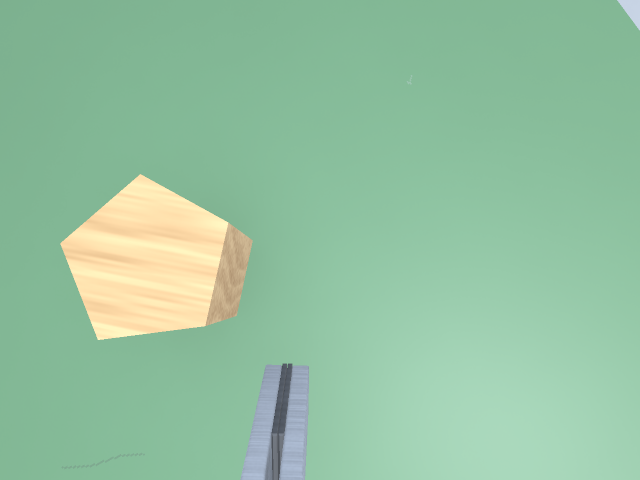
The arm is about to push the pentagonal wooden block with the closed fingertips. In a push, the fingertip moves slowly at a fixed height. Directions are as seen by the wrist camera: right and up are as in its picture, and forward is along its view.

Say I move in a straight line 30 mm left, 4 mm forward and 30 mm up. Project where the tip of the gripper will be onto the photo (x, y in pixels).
(205, 297)

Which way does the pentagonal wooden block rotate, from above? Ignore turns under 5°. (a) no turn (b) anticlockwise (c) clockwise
a

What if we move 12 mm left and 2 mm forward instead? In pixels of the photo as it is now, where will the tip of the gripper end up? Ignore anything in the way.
(255, 384)
